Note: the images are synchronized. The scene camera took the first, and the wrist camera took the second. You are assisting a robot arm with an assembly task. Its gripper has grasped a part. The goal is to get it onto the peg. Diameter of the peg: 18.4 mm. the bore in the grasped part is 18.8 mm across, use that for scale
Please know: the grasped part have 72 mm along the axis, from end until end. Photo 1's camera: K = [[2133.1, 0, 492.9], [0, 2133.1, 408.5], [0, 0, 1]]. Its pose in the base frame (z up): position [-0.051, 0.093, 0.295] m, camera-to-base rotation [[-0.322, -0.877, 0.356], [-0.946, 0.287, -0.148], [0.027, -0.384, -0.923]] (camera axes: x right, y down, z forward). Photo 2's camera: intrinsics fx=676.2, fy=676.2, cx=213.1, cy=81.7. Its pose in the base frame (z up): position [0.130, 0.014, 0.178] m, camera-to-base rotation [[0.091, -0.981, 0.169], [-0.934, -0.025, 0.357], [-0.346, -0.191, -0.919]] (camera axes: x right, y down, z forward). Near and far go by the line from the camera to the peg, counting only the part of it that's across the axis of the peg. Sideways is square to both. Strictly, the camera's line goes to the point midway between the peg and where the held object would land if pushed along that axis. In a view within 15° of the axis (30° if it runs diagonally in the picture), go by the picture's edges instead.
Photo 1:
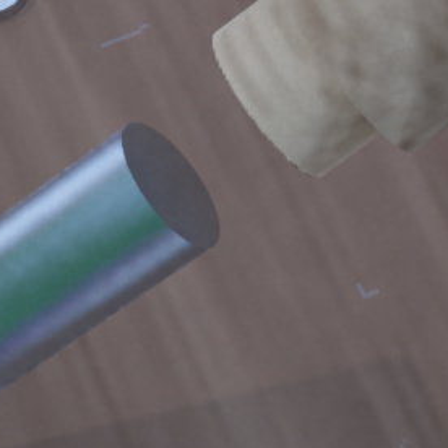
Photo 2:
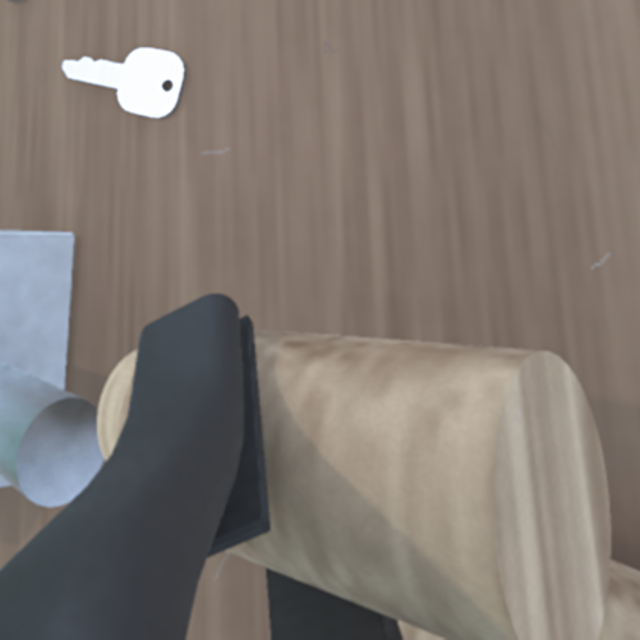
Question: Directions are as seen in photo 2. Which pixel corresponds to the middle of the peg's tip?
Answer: (63, 451)

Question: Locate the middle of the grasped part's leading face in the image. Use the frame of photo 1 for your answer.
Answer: (267, 106)

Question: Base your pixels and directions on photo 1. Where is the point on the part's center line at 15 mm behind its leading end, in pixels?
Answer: (360, 37)

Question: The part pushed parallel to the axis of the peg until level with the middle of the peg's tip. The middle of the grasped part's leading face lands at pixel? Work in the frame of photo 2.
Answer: (114, 397)

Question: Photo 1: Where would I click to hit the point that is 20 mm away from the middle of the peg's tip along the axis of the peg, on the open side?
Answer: (296, 98)

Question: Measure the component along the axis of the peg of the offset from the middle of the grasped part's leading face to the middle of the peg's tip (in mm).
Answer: 11.8

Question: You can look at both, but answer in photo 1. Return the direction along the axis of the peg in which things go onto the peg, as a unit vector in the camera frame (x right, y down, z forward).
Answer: [-0.81, 0.50, 0.32]

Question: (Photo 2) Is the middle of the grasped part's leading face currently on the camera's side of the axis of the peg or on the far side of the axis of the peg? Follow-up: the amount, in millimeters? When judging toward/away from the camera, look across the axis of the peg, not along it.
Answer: 5.2 mm to the far side

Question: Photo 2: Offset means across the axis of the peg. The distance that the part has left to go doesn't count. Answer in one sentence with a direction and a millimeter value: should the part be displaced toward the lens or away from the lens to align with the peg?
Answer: It should be displaced 5.2 mm toward the lens.

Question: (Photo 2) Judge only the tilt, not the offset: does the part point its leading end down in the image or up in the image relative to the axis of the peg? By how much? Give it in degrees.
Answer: 6 degrees down

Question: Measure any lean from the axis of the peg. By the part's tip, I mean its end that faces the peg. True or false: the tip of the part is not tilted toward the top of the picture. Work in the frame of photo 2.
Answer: True

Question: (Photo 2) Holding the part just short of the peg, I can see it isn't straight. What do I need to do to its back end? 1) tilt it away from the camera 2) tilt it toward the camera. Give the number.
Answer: 2

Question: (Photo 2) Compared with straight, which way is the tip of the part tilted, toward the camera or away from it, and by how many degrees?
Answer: Toward the camera, 2°

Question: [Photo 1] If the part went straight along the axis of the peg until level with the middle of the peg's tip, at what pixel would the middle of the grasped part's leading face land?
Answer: (197, 155)

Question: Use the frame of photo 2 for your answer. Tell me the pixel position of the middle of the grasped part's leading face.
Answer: (147, 411)

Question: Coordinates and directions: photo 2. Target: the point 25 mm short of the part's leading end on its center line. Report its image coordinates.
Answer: (246, 433)

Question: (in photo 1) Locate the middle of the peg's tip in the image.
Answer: (171, 185)

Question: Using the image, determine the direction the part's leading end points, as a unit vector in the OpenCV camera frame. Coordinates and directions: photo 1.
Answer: [-0.81, 0.55, 0.22]

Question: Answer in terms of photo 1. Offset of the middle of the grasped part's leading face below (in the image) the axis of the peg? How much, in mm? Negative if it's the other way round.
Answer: -1.2
